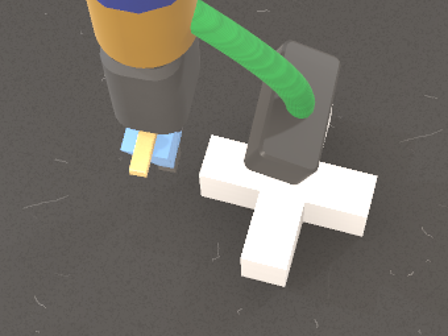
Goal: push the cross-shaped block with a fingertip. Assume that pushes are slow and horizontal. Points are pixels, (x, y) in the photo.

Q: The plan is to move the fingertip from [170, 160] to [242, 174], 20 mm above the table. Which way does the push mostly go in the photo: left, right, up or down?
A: right

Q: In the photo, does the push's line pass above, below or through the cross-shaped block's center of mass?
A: Through it

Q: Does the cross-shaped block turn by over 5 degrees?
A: No.
